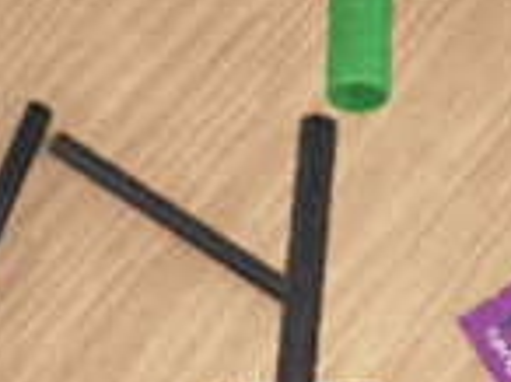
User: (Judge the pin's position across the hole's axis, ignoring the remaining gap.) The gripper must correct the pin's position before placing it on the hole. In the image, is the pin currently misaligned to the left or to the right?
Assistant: To the left
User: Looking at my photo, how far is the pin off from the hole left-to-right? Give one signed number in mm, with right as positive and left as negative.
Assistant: -5 mm
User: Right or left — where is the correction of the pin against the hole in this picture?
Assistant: Right
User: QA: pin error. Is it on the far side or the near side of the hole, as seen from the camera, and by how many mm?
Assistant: Far side, 3 mm
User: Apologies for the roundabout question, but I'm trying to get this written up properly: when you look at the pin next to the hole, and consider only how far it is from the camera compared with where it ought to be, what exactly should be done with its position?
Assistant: Move it closer to the camera
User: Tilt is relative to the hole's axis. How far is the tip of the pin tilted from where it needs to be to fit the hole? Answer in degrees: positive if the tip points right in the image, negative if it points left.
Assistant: +2.9°
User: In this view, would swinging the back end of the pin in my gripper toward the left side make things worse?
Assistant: Yes
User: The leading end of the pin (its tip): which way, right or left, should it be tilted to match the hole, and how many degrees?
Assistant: Left, 2.9°
